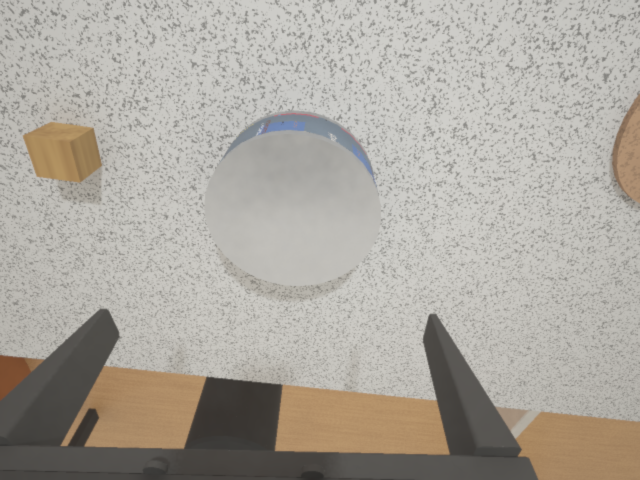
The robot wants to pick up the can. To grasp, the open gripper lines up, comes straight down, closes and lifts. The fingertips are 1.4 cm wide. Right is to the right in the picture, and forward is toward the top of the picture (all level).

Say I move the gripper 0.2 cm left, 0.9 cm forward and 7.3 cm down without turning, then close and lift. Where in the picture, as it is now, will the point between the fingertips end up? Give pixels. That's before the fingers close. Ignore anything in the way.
[283, 197]

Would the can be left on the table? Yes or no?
No

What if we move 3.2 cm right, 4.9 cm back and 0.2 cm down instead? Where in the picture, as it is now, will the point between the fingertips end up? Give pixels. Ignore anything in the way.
[355, 401]

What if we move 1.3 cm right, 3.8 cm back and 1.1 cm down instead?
[309, 364]

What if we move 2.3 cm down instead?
[276, 279]

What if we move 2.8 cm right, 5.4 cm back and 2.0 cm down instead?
[343, 370]

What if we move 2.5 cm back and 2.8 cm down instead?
[282, 315]

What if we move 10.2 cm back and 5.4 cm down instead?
[293, 370]
